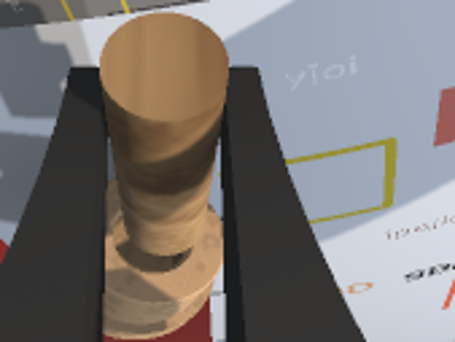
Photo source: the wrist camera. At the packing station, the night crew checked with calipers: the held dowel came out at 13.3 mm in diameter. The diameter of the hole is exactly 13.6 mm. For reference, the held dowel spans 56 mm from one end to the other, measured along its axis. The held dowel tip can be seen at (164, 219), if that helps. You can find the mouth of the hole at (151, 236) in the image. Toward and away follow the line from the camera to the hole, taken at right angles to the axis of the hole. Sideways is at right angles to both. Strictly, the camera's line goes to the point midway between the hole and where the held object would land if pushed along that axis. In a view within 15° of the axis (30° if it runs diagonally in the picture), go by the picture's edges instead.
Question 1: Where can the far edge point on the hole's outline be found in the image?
(168, 209)
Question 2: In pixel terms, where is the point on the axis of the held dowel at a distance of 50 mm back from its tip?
(164, 89)
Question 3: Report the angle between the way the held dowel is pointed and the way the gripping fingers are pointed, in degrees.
90°
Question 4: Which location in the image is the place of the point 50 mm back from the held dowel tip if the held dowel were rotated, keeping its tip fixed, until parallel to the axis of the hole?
(262, 49)
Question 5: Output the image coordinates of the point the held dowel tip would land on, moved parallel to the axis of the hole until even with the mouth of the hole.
(151, 239)
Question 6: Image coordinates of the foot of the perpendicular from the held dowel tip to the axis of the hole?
(164, 215)
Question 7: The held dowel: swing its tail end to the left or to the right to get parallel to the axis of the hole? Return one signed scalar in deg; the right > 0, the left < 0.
8
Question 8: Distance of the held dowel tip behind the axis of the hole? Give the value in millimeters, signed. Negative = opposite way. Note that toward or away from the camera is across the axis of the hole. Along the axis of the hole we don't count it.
-0.7
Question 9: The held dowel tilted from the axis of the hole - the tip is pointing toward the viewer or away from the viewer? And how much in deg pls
Away, 12°
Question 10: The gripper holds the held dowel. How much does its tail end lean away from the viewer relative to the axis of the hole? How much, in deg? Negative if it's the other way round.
-12
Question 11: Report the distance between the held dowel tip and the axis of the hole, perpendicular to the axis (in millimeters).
0.7 mm
